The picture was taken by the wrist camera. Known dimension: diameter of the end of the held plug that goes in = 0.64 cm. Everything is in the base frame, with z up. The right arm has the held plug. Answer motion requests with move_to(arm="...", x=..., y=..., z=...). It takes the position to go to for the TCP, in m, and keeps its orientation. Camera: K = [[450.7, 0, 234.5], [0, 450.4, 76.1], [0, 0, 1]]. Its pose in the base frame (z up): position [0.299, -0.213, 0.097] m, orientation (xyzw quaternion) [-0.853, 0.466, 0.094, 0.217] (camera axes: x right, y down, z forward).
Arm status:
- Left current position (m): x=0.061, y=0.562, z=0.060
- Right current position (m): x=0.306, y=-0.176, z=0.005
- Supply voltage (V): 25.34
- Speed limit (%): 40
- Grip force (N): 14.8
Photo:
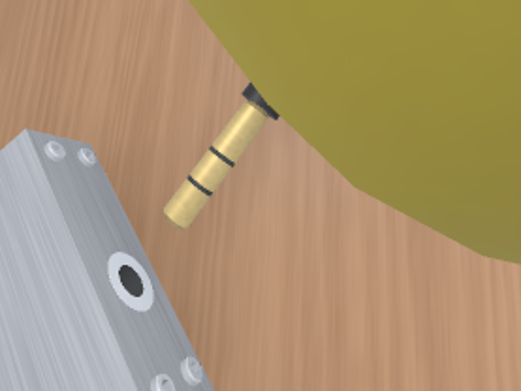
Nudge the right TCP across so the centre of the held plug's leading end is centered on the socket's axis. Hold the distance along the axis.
move_to(arm="right", x=0.304, y=-0.182, z=0.011)
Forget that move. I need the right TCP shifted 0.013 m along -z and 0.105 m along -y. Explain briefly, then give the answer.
Now at x=0.306, y=-0.176, z=0.005
Move by x=0.000, y=-0.105, z=-0.013
x: 0.306 + 0.000 = 0.306
y: -0.176 - 0.105 = -0.281
z: 0.005 - 0.013 = -0.008
So: move_to(arm="right", x=0.306, y=-0.281, z=-0.008)
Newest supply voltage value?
25.34 V
